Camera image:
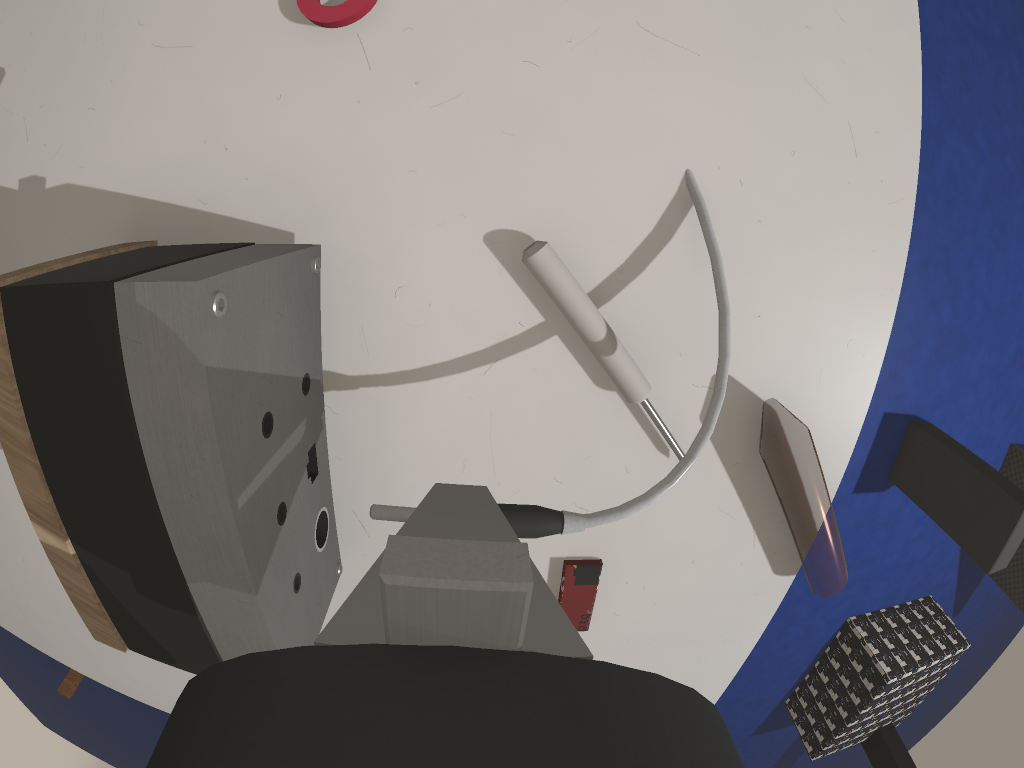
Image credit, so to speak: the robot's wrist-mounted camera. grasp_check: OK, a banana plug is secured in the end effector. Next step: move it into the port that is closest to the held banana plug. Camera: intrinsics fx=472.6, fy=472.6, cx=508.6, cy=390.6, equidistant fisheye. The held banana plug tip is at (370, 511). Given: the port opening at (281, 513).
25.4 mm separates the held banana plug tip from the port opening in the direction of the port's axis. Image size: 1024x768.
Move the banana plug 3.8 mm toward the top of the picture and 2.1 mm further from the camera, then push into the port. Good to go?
No. That move goes the wrong way. Shift the banana plug 3.8 mm toward the bottom of the picture and 2.1 mm further from the camera. Then slide it straight in.
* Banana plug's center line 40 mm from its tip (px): (526, 521)
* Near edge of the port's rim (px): (278, 513)
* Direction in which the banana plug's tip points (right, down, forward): [-0.99, -0.07, -0.09]
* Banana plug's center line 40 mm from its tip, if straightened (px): (526, 524)
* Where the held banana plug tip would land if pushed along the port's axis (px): (280, 499)
